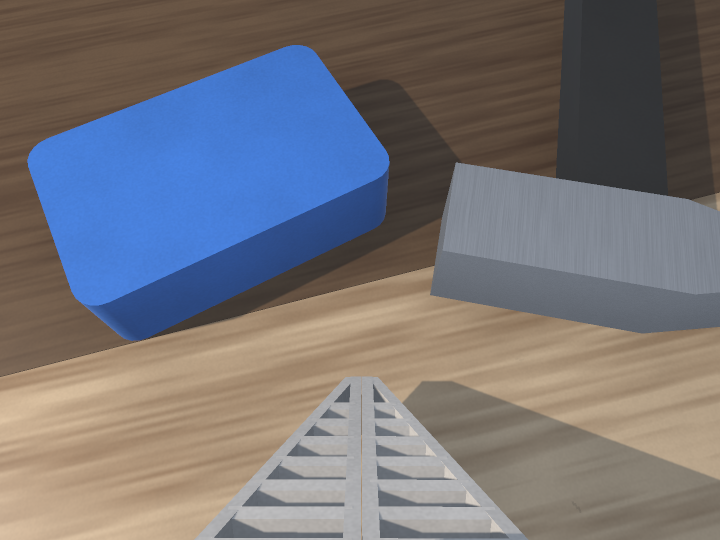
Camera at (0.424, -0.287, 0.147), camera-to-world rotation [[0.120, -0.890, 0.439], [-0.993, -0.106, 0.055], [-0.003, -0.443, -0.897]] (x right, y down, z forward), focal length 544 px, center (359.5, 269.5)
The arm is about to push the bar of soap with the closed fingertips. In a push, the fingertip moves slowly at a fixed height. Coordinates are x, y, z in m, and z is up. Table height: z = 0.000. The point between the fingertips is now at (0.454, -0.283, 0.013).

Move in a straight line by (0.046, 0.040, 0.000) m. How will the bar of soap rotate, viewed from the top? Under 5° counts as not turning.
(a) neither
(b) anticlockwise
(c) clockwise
a

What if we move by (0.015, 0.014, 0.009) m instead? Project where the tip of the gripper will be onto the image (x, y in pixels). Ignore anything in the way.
(310, 325)

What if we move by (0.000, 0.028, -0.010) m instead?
(258, 399)
